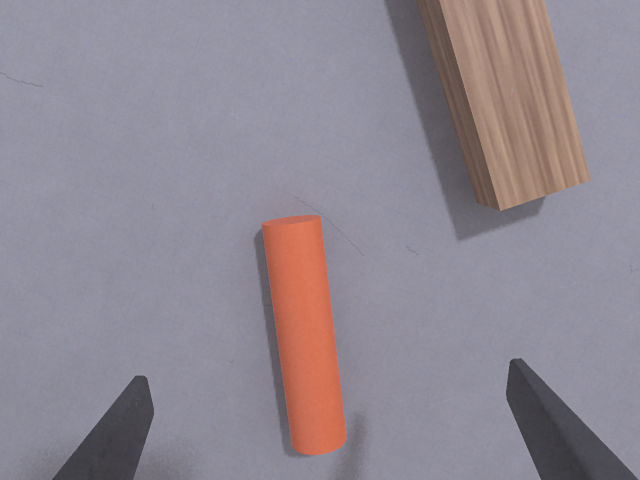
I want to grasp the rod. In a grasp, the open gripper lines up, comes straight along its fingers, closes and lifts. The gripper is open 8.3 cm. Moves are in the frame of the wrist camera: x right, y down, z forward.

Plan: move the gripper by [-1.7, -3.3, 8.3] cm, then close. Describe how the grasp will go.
It's held firmly, and lifts cleanly.
